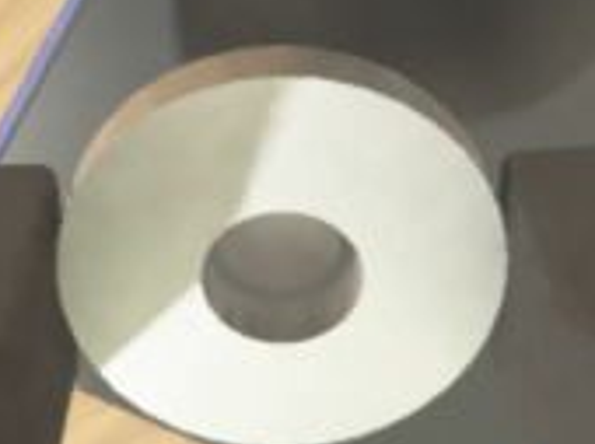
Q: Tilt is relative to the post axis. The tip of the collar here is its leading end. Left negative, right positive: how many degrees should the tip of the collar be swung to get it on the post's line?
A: 3°

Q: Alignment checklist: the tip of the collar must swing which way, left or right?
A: right

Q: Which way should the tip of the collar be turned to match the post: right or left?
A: Right

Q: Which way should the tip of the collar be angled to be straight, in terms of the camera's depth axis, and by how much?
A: Toward the camera, 3°

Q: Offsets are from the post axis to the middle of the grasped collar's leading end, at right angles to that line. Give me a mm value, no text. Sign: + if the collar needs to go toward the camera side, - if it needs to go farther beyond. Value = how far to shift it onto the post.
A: -2.9

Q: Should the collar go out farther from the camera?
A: Yes

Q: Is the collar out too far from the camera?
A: No
